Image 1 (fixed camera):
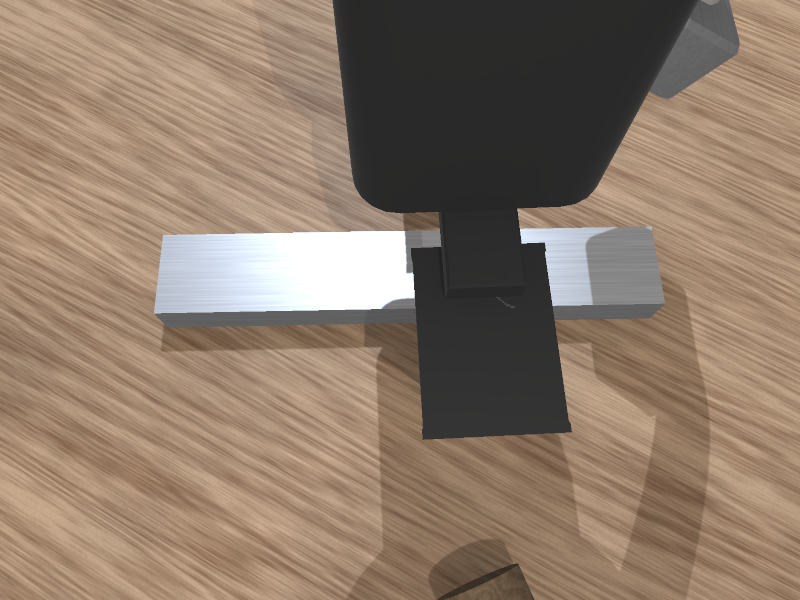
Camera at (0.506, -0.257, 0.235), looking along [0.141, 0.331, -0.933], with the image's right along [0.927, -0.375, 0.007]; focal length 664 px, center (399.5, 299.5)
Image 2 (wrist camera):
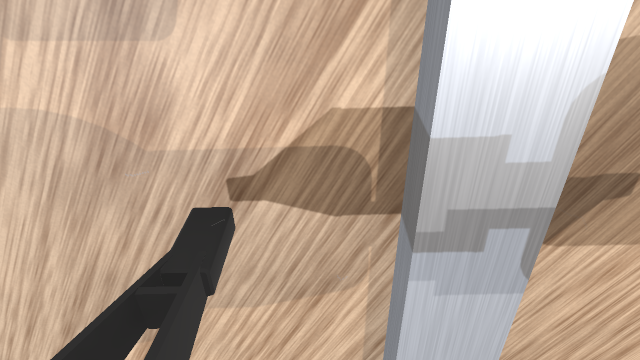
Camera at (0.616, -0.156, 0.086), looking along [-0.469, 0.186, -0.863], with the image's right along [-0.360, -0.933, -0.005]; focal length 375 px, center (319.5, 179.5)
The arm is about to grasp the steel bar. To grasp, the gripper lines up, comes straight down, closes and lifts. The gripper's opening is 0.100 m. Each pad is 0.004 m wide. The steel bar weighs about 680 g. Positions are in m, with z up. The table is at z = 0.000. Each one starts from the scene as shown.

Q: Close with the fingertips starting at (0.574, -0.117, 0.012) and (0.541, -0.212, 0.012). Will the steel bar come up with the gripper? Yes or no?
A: Yes

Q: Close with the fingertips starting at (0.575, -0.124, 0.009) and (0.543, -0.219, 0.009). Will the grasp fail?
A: No

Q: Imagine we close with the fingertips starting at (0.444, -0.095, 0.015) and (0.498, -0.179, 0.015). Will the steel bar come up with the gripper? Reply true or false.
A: false

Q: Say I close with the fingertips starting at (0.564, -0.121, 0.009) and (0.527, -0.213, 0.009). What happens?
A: It's held firmly, and lifts cleanly.
